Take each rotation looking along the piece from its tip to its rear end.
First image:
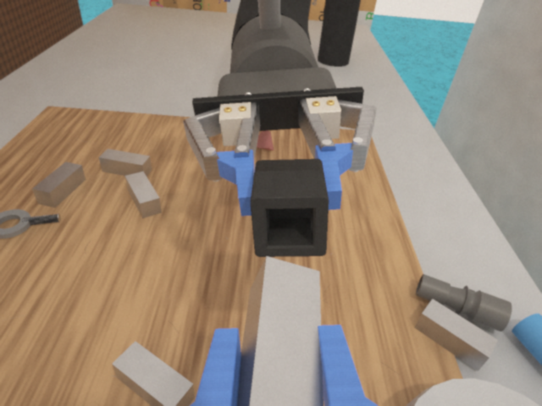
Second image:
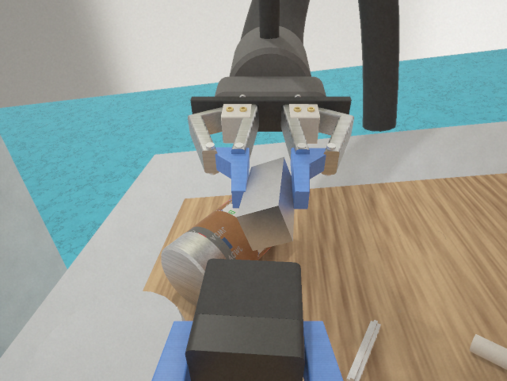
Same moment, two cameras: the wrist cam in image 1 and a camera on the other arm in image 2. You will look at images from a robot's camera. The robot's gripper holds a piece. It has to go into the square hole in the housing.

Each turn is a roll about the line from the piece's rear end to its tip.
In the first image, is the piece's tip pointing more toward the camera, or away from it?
away
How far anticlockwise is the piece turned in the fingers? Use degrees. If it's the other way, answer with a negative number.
+21
